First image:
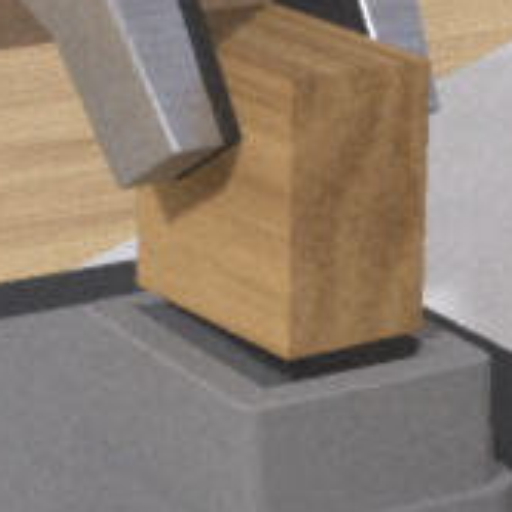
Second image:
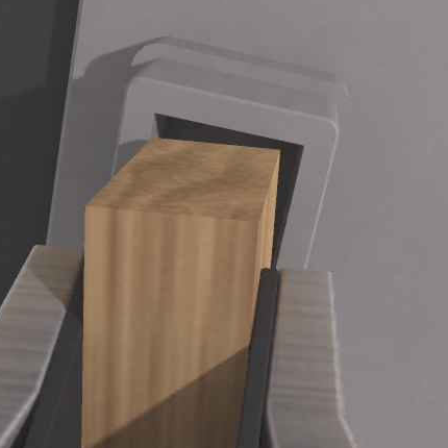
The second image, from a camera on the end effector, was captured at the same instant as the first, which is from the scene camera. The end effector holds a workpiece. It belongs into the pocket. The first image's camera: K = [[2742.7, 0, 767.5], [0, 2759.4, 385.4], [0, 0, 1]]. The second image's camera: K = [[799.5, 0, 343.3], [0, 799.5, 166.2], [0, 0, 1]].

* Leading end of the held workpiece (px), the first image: [277, 306]
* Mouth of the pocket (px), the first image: [282, 328]
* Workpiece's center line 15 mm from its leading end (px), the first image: [279, 157]
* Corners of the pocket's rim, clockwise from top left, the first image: [131, 306], [299, 274], [440, 351], [264, 389]
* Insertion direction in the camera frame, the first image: [-0.02, 0.94, 0.34]
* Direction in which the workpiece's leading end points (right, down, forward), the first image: [-0.07, 0.94, 0.34]
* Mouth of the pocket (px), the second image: [208, 234]
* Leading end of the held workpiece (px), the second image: [210, 241]
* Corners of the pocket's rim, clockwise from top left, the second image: [154, 112], [304, 145], [257, 345], [118, 318]
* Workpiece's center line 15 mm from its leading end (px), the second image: [188, 291]
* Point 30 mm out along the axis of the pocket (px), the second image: [168, 360]
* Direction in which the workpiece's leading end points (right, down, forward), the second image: [0.00, -0.27, 0.96]
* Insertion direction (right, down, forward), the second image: [-0.04, -0.31, 0.95]
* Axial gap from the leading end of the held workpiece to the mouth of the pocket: 2.4 mm
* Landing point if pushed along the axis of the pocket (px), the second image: [212, 234]
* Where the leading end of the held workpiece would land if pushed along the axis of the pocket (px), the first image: [278, 329]

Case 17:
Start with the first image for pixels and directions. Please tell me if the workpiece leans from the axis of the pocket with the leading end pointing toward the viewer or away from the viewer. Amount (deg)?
0.8 degrees away

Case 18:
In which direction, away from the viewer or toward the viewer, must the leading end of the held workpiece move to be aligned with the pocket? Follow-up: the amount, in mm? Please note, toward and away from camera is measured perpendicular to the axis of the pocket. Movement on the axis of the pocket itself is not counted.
0.3 mm away

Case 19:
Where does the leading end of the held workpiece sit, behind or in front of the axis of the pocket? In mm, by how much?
0.3 mm in front

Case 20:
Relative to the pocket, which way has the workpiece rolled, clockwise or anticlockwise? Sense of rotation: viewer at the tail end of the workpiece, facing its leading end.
Anticlockwise

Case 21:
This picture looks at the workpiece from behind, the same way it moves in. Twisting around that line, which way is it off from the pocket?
Counterclockwise.

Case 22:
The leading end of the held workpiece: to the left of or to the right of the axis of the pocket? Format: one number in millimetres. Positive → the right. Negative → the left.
-0.4
